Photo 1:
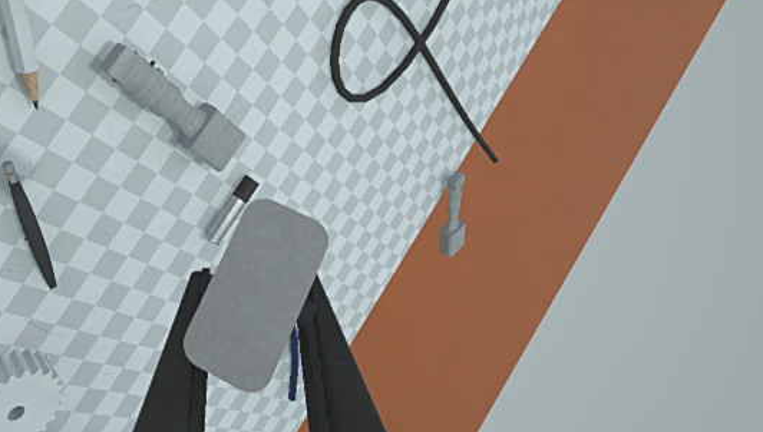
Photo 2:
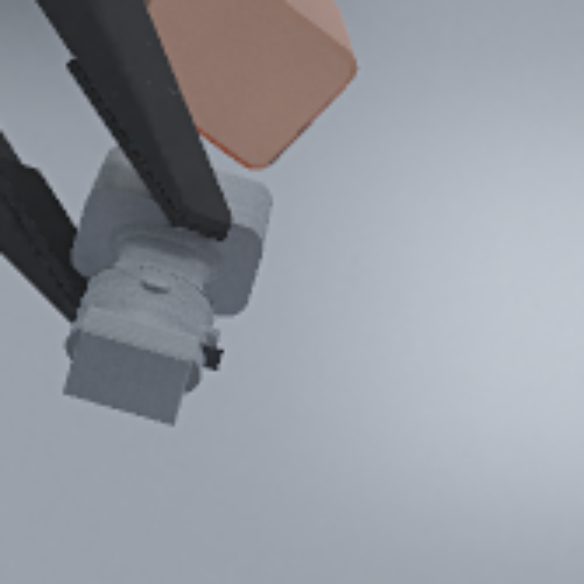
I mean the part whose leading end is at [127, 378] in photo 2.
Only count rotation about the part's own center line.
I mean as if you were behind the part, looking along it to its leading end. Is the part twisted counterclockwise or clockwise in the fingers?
Clockwise
